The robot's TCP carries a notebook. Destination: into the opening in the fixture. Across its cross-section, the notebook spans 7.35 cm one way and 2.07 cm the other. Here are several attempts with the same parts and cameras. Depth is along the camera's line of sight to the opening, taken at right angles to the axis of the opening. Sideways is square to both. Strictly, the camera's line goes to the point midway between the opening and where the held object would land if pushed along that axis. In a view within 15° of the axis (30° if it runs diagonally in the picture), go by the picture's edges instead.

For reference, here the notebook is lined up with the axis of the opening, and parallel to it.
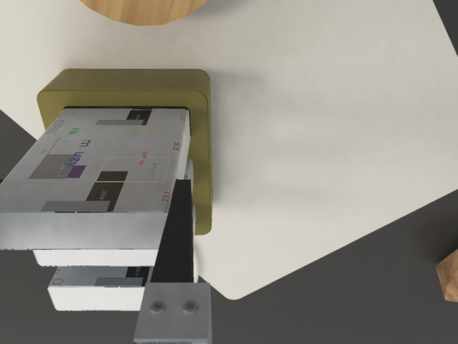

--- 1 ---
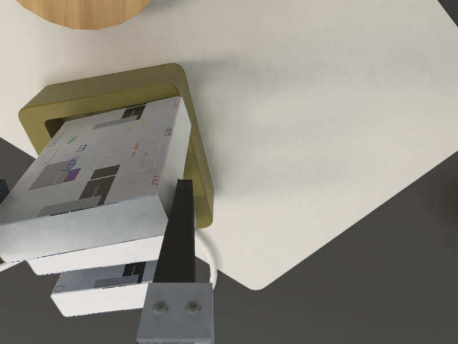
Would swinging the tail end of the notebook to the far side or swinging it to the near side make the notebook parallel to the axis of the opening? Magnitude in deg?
0 degrees
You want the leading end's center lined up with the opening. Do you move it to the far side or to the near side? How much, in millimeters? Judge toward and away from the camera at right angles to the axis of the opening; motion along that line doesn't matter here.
10.2 mm to the far side
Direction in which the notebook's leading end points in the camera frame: [-0.01, -0.55, 0.84]

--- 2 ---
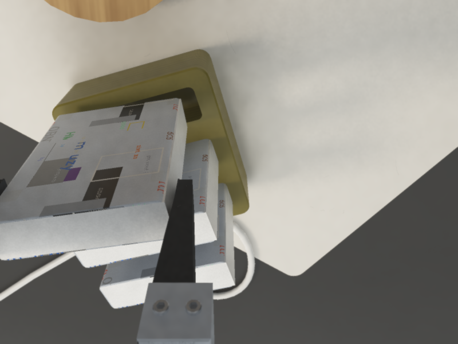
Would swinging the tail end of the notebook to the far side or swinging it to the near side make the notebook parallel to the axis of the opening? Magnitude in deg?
0 degrees
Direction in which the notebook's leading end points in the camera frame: [-0.04, -0.57, 0.82]

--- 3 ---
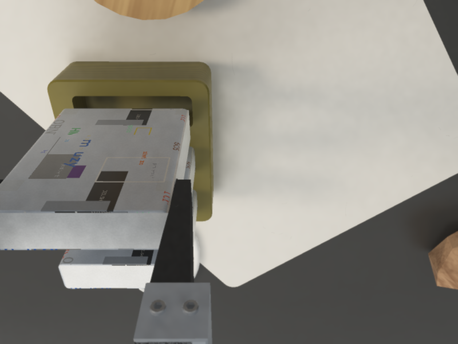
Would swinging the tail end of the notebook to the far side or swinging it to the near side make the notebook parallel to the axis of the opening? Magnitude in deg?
0 degrees
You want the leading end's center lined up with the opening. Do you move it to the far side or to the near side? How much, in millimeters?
0.2 mm to the far side
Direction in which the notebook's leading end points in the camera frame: [-0.01, -0.55, 0.84]
